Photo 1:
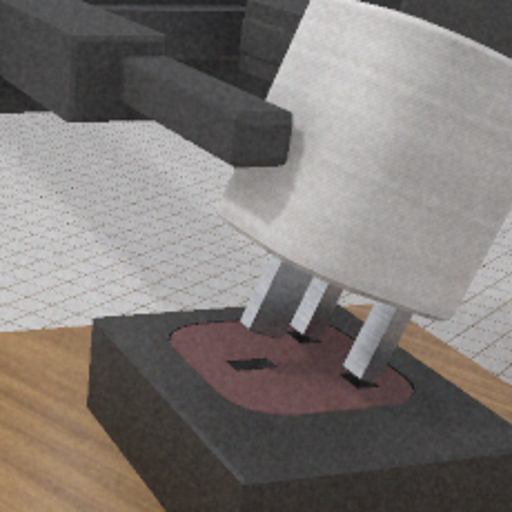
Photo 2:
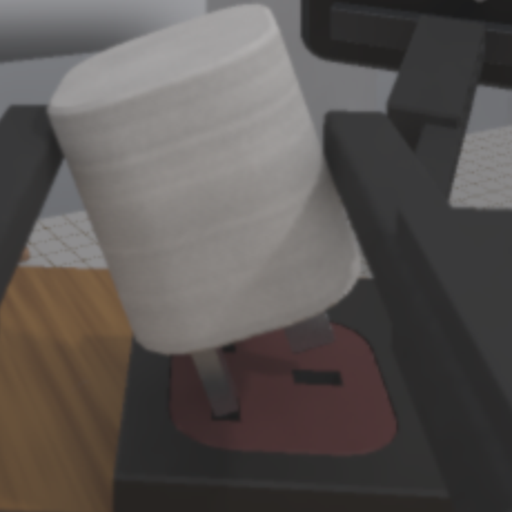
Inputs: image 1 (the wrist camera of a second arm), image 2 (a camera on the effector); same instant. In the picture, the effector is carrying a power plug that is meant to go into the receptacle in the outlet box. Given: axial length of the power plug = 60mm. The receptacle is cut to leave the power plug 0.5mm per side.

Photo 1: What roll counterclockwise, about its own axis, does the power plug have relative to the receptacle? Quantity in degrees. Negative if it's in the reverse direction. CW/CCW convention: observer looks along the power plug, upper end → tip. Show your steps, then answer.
Across its tip, its midline runs from [243, 327] to [337, 356]
Matched to the receptacle, that would run from [243, 327] to [337, 356]
So it's rolled about 0°
=> 0

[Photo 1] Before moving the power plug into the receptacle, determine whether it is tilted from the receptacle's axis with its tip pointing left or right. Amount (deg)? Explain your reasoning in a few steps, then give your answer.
Tip at [291, 342]
50 mm back along its center line: [411, 96]
If it were straight, that would be at [329, 80]
The difference has a component of 85.7 px right
At about 5.77 px/mm, that's 85.7 / 5.77 = 14.9 mm
Its upper end leans asin(14.9 / 50) = 17° that way, so its tip points left
=> left, 17 deg

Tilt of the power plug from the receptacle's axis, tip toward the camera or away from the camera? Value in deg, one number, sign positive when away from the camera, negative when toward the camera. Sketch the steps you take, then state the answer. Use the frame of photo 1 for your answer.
If it were straight, the power plug would be seen about 68° from end-on
It's seen about 80° from end-on
Its upper end leans 80 - 68 = 12° away from the camera, so its tip points toward the camera
=> -12
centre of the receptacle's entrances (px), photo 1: [286, 361]
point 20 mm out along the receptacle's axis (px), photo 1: [301, 264]
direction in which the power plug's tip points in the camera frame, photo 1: [-0.37, 0.88, 0.31]
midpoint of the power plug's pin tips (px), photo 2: [274, 355]
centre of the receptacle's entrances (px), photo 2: [275, 375]
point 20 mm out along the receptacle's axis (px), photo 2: [278, 273]
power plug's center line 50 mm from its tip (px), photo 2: [181, 105]
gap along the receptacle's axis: 4.0 mm
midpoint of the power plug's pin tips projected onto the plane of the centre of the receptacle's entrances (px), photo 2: [273, 375]
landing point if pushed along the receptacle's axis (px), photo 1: [288, 361]
